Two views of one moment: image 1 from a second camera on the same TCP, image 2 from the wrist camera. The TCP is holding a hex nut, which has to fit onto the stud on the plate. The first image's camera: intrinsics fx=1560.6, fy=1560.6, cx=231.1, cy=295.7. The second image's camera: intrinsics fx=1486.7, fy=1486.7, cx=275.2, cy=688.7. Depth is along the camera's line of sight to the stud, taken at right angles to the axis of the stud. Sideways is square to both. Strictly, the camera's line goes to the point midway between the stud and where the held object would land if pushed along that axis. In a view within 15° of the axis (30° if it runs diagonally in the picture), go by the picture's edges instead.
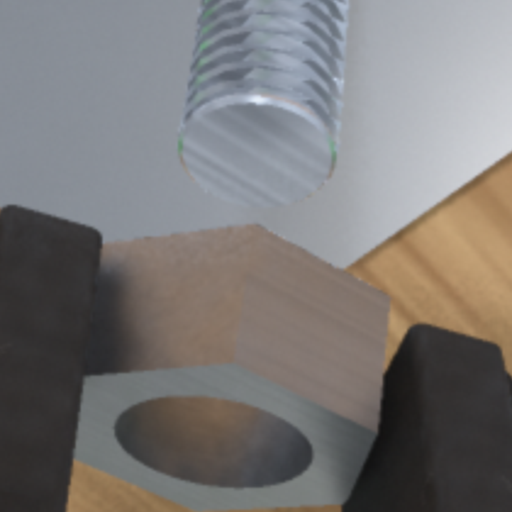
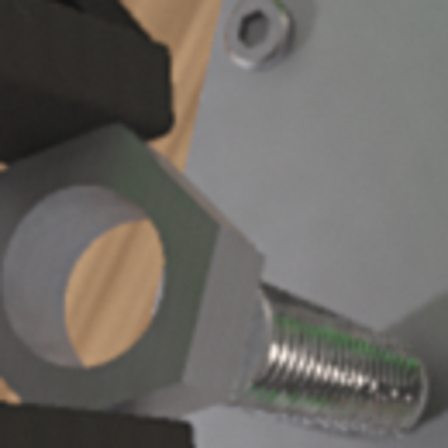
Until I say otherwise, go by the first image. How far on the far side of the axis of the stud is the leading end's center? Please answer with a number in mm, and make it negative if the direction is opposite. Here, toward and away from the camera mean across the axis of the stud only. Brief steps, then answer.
The first image: leading end at [234, 309], stud at [256, 157]
The second image: leading end at [138, 304], stud at [211, 333]
Let g be the gap along the axis, d the offset away from the first image's camera, and s the offset to the right in the first image
s ≈ -0.2 mm
In the first image it looks 8.6 mm out along the axis: 0.73 g + 0.69 d = 8.6
In the second image it looks 5.0 mm out along the axis: 0.5 g - 0.68 d + 0.54 s = 5.0
Solving: g = 11.1 mm, d = 0.7 mm
Answer: 0.7
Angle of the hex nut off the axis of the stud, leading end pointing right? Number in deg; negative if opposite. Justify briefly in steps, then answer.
Leading end at [234, 309]
10 mm back along its center line: [209, 469]
If it were straight, that would be at [216, 459]
The difference has a component of 5.9 px left
At about 19.04 px/mm, that's 5.9 / 19.04 = 0.3 mm
Its tail end leans asin(0.3 / 10) = 2° that way, so its leading end points right
Answer: 2
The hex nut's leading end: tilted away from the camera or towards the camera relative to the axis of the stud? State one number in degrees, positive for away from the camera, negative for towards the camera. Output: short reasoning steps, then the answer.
Leading end at [234, 309]
10 mm back along its center line: [209, 469]
If it were straight, that would be at [216, 459]
The difference has a component of 12.4 px away from the camera
At about 10.17 px/mm, that's 12.4 / 10.17 = 1.2 mm
Its tail end leans asin(1.2 / 10) = 7° that way, so its leading end points towards the camera
Answer: -7
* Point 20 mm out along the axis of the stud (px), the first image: [223, 433]
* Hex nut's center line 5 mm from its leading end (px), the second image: [106, 288]
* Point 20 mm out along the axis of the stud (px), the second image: [53, 279]
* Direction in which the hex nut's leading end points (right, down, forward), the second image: [0.32, -0.05, 0.95]
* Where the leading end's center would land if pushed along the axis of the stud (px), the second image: [219, 332]
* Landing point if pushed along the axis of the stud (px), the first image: [252, 164]
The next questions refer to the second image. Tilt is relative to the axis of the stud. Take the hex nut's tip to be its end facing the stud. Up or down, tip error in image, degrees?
Down 3°
